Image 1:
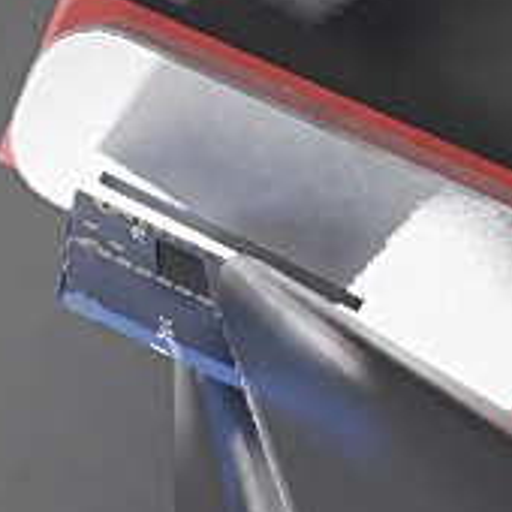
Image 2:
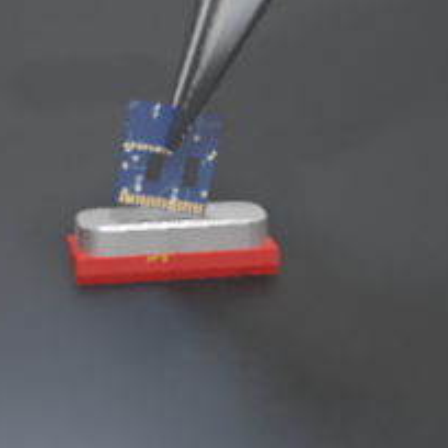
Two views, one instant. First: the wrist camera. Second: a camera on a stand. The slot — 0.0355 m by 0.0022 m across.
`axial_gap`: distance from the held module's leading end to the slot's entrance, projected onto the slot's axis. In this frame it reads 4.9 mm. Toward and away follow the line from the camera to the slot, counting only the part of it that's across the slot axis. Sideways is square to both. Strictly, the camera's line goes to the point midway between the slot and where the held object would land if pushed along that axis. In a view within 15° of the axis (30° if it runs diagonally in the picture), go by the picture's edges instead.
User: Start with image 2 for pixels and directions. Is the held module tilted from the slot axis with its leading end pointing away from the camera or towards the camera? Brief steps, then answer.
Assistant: If it were straight, the held module would be seen about 73° from end-on
It's seen about 82° from end-on
Its tail end leans 82 - 73 = 9° away from the camera, so its leading end points towards the camera
So: towards
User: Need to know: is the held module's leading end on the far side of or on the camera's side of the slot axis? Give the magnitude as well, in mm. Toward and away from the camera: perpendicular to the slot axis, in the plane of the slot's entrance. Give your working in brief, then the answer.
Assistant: Image 2: leading end at (158, 208), slot at (163, 219)
Image 1: leading end at (202, 252), slot at (226, 239)
Let g be the gap along the axis, d the offset away from image 2's camera, and s the offset to the right in image 2
s ≈ -1.6 mm
In image 2 it looks 4.2 mm out along the axis: 0.96 g + 0.29 d = 4.2
In image 1 it looks 2.8 mm out along the axis: 0.33 g - 0.92 d + 0.19 s = 2.8
Solving: g = 4.9 mm, d = -1.6 mm
So: camera's side, 1.6 mm
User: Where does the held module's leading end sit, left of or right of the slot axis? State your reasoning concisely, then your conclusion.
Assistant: Leading end at (158, 208), slot at (163, 219)
Gap along the axis ≈ 4.9 mm
Pushed straight in, it lands at (158, 220)
Its miss has a component of 4.4 px left
Scale that way ≈ 2.67 px/mm
Offset = 4.4 / 2.67 = 1.6 mm
So: left
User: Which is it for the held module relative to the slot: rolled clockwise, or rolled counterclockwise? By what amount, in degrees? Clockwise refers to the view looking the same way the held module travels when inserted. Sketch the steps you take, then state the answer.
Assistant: Across its leading end, its midline runs from (113, 201) to (204, 215)
Matched to the slot, that would run from (113, 201) to (204, 214)
So it's rolled about 2° clockwise
So: clockwise, 2 degrees
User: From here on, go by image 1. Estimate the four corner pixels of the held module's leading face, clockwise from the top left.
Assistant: (76, 186), (337, 309), (331, 320), (71, 197)
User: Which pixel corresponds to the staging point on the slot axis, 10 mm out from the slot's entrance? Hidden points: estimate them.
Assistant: (214, 264)
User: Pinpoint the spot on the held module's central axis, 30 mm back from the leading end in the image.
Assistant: (227, 345)
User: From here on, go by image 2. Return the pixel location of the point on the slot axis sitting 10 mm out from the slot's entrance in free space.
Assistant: (163, 194)
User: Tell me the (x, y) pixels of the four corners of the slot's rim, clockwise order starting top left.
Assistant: (115, 221), (209, 216), (210, 218), (116, 223)
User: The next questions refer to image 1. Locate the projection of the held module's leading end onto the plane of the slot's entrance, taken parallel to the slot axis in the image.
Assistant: (208, 240)
